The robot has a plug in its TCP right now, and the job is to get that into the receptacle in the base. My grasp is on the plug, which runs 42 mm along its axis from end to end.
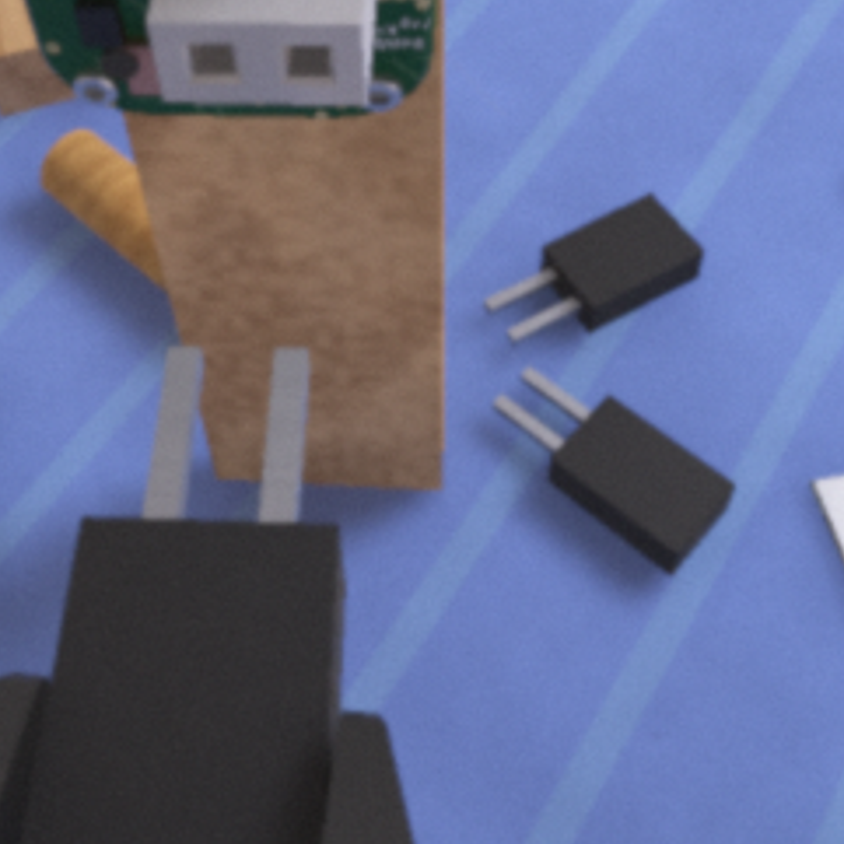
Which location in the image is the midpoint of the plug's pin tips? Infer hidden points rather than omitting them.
(239, 356)
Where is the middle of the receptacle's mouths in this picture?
(258, 64)
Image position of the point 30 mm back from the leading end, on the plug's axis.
(190, 782)
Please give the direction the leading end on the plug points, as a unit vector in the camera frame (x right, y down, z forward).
[0.08, -0.75, 0.66]
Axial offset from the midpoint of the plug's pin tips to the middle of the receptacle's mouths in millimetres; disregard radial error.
25 mm
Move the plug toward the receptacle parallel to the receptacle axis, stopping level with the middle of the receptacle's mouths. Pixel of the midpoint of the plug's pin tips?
(274, 110)
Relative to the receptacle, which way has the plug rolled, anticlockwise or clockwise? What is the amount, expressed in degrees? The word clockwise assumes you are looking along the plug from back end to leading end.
0.0°
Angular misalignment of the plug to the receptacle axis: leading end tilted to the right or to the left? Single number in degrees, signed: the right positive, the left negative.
-1.4
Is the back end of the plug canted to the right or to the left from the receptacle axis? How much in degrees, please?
Right, 1.4°
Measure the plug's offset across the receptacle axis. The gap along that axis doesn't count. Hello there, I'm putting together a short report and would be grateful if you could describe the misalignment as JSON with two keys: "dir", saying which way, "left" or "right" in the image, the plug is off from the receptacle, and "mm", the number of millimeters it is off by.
{"dir": "right", "mm": 2}
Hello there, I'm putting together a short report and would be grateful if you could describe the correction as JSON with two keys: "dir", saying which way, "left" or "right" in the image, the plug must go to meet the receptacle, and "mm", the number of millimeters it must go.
{"dir": "left", "mm": 2}
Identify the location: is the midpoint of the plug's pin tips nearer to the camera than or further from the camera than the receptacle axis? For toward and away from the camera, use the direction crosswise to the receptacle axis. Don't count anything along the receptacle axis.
Further
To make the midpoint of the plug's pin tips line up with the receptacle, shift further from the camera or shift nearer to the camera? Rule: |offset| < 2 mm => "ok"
Nearer
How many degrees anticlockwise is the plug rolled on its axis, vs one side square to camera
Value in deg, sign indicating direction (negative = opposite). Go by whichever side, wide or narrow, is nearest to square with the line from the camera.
9.8
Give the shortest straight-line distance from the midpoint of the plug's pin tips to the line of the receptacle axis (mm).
6 mm
